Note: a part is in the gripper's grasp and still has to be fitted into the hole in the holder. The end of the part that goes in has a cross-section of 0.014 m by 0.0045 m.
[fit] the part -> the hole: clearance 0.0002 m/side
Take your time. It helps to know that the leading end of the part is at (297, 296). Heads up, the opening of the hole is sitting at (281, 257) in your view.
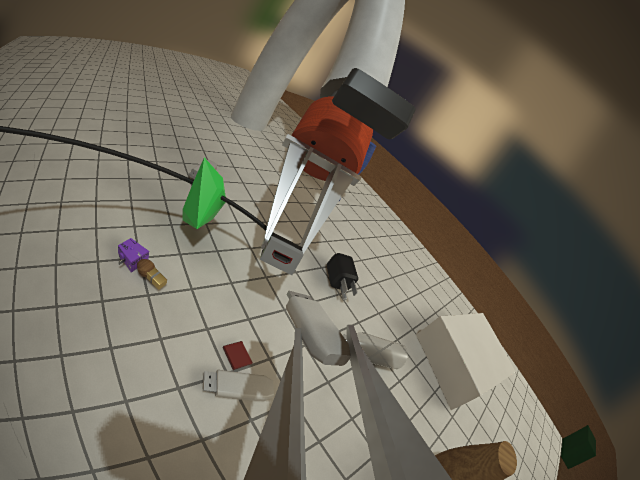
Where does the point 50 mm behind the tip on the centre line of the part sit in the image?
(336, 359)

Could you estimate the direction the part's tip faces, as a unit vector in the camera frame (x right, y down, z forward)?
[-0.39, -0.39, 0.84]

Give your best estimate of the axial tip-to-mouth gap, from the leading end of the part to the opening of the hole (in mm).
63.5 mm

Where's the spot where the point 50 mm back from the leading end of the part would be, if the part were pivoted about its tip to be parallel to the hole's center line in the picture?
(304, 353)

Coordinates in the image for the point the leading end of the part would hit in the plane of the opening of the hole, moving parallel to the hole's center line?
(293, 257)

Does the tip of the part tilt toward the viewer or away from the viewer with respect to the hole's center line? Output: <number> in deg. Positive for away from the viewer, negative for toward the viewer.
-8.4

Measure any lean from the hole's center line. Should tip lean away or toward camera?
away

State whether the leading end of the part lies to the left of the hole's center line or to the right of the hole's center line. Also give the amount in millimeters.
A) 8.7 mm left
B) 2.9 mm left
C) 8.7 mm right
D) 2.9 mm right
C

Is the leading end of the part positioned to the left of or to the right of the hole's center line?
Right

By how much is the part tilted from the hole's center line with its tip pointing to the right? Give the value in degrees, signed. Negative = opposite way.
-15.6

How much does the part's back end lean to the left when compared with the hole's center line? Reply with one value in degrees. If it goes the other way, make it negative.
-15.6
